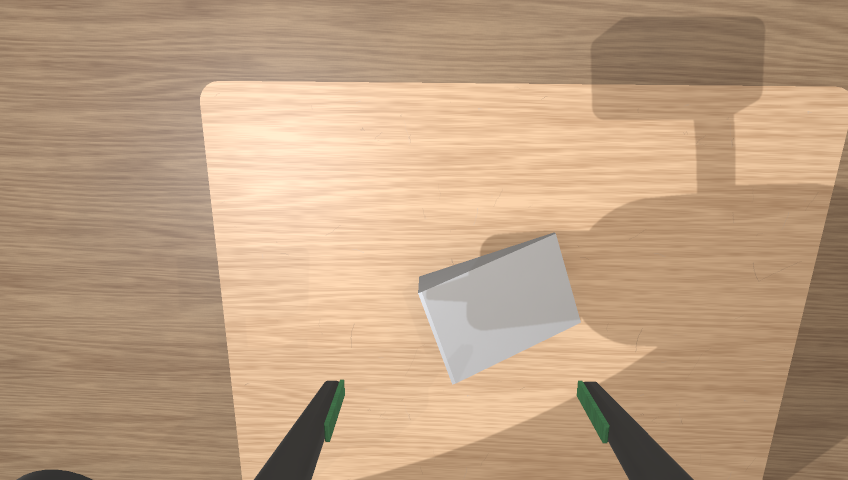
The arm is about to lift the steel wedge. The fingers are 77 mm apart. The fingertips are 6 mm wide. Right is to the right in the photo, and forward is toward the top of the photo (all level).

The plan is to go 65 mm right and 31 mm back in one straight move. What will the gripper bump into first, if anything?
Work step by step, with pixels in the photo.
Path of the gripper's tip: [460, 387] to [646, 466]
Height above the table: 107 mm to 107 mm
Nothing is in the way.
Answer: Nothing
